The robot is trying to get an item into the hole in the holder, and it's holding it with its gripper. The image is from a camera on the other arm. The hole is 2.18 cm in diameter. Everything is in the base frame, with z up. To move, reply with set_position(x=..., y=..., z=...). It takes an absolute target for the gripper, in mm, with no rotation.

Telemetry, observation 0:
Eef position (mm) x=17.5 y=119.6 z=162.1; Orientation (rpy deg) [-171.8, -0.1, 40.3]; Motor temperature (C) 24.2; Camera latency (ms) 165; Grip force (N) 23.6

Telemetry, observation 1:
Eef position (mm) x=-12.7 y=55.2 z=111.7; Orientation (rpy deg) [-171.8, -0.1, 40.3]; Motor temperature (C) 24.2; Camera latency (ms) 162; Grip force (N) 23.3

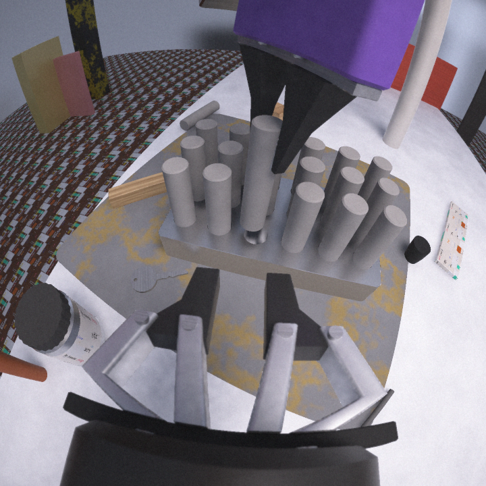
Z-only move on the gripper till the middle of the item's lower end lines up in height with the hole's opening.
set_position(x=-12.7, y=55.2, z=99.9)
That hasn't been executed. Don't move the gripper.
set_position(x=-12.7, y=55.2, z=111.7)
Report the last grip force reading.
23.3 N
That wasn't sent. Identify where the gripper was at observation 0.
x=17.5 y=119.6 z=162.1
